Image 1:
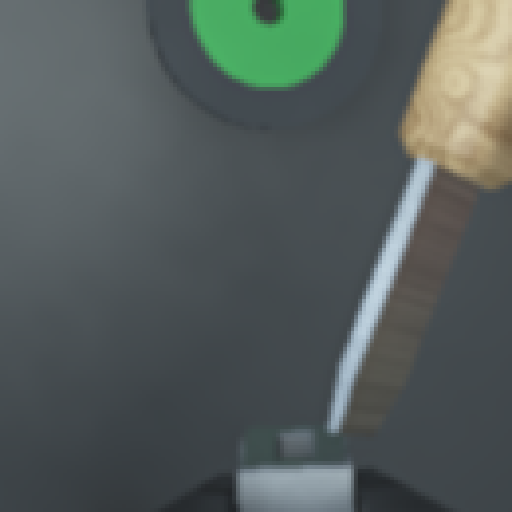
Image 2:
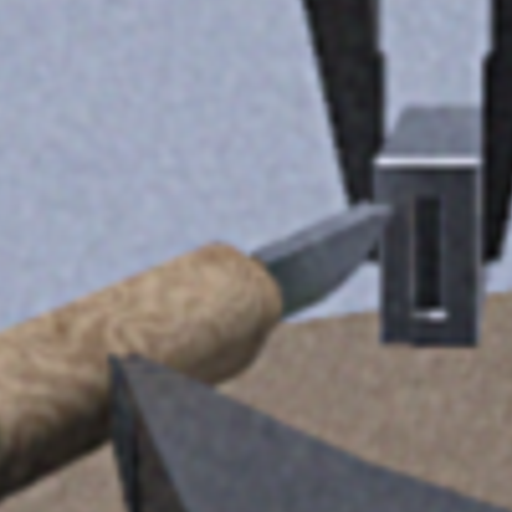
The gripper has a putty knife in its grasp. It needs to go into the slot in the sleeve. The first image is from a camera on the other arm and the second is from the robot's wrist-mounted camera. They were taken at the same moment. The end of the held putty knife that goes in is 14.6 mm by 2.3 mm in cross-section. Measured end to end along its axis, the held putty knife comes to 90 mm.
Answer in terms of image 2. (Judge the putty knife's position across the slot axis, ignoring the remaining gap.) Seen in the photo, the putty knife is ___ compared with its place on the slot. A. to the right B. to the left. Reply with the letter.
B
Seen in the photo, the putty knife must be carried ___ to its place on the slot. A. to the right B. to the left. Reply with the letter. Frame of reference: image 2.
A
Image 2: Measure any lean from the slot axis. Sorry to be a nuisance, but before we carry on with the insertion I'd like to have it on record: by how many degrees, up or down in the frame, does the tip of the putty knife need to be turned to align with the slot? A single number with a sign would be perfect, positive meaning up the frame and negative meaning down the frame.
-2°
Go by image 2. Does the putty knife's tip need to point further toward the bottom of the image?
Yes
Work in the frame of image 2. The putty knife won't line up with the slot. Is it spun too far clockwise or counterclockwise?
It's spun 31° too far clockwise.
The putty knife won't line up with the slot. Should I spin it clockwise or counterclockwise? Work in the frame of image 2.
Spin it 31° counterclockwise.
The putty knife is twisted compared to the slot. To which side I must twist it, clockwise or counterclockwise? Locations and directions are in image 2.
Counterclockwise
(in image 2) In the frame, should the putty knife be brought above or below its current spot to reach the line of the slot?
Below
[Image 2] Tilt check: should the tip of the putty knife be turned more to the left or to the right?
left
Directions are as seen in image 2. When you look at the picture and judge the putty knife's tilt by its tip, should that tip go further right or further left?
The tip should go further left.
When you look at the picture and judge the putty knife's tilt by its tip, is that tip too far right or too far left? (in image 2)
The tip is too far right.
